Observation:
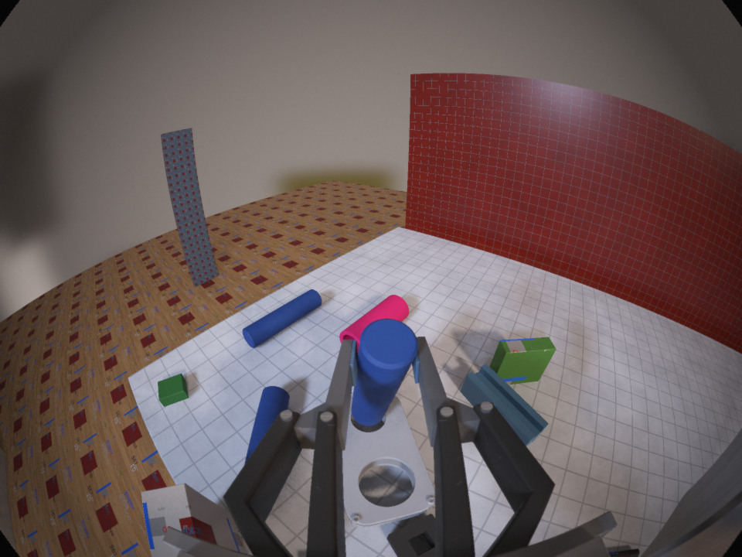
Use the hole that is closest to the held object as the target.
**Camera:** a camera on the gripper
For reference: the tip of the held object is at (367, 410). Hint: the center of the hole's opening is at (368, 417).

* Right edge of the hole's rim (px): (386, 417)
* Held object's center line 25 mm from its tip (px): (370, 401)
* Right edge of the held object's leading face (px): (382, 410)
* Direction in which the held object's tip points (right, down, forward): [-0.10, 0.68, 0.73]
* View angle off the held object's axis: 17 degrees
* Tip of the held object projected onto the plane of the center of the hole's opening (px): (367, 415)
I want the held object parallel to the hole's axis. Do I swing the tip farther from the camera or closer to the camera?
Closer
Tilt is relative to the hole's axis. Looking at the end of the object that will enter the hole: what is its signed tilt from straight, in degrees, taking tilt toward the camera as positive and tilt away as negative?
-16°
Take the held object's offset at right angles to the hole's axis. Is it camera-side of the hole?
No.
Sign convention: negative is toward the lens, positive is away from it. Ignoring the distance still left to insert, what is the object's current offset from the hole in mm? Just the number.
1.9
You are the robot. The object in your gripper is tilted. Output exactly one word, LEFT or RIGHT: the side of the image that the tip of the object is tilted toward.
LEFT
